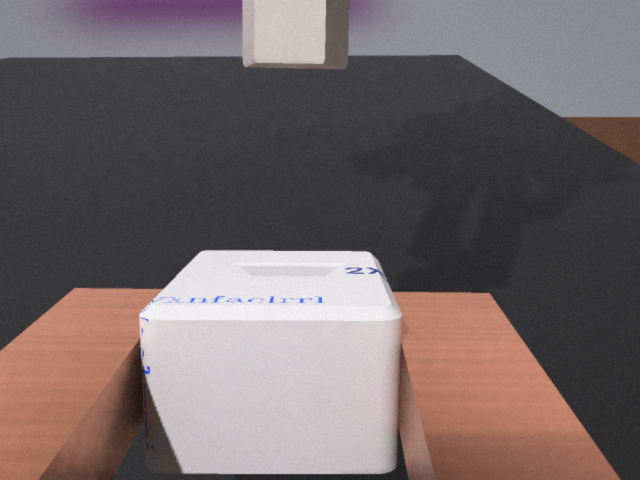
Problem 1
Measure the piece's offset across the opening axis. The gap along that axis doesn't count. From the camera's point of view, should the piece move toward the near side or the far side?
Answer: Toward the far side.

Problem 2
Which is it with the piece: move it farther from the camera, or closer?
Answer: Move it farther from the camera, 1.7 mm.
